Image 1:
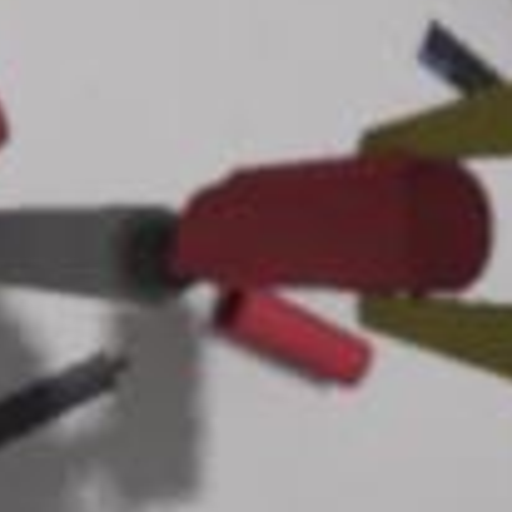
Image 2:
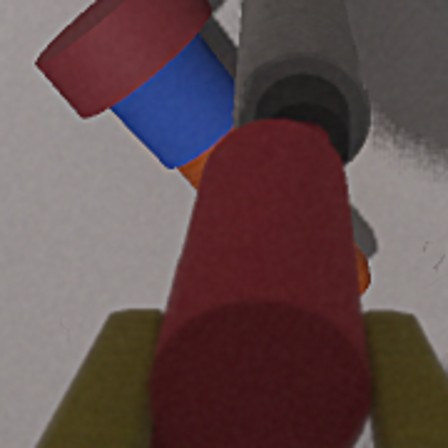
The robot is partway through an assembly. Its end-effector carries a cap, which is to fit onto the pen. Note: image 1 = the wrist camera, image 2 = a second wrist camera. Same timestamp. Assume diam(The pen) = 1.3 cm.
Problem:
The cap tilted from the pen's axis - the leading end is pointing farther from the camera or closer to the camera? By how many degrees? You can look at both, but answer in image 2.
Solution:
farther, 4°

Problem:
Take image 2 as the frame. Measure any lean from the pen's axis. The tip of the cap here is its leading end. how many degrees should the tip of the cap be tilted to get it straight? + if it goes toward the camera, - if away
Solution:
+4°

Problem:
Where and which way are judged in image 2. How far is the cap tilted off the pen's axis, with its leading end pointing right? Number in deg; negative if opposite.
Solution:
1

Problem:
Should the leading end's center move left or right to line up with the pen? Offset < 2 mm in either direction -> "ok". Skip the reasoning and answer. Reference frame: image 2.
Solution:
right

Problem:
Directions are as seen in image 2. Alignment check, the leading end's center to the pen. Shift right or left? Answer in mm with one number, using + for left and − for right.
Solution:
-4.0
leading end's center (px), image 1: [220, 235]
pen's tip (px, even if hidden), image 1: [202, 258]
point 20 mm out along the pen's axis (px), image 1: [266, 261]
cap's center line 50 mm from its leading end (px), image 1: [443, 228]
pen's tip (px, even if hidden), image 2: [306, 164]
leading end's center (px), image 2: [273, 188]
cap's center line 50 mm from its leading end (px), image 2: [259, 392]
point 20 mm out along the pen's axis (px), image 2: [311, 234]
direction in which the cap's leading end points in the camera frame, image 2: [0.05, -0.11, 0.99]
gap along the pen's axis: 6.6 mm
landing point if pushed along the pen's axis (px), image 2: [273, 167]
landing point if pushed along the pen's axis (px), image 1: [200, 234]

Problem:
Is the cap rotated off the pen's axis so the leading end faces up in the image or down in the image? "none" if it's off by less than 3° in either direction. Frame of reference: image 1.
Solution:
none

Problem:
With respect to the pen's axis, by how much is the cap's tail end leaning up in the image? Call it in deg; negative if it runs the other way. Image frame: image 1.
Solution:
2
